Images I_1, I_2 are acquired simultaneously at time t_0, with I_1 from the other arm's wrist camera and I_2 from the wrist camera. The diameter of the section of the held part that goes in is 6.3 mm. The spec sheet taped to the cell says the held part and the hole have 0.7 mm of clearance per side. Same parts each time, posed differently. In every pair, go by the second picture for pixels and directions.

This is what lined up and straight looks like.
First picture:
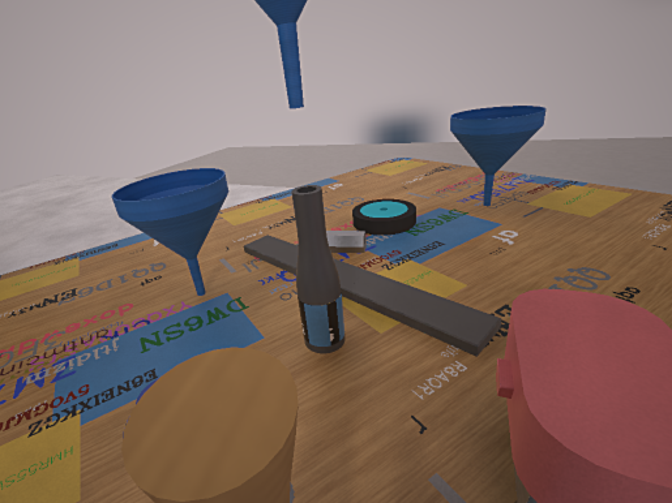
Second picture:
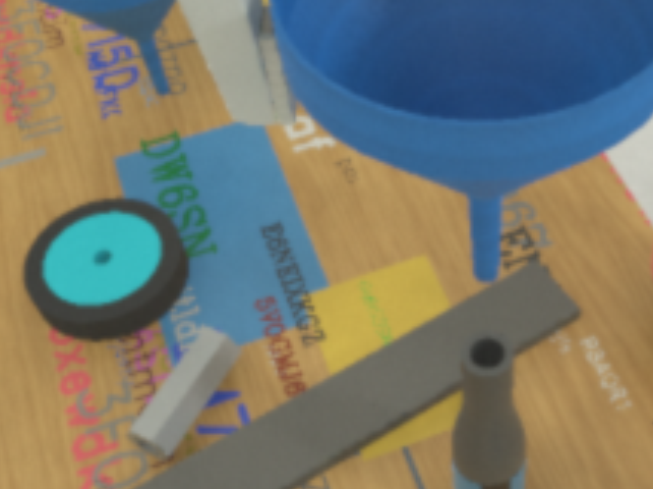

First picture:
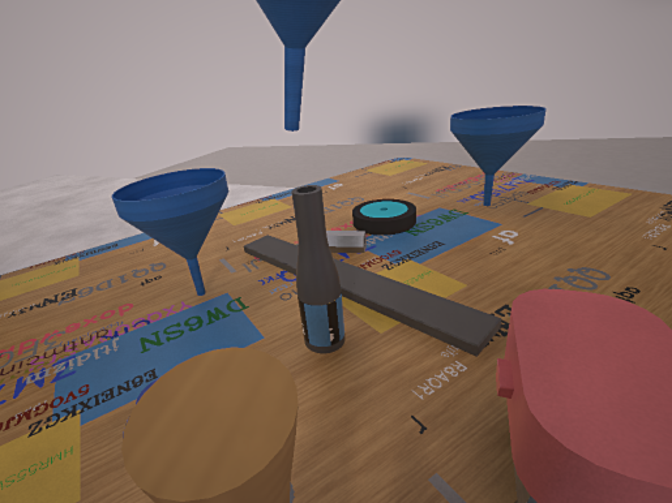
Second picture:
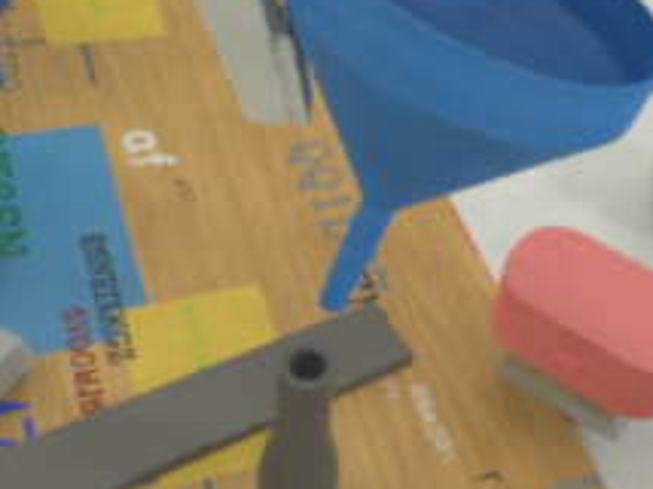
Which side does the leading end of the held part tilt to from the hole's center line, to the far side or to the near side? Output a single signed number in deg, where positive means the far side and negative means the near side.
-8
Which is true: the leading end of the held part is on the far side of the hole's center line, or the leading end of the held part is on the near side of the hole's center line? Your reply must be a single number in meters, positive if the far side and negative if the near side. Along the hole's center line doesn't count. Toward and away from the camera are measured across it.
-0.0031
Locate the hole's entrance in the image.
[307, 365]
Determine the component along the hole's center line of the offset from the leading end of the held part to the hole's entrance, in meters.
0.0235 m
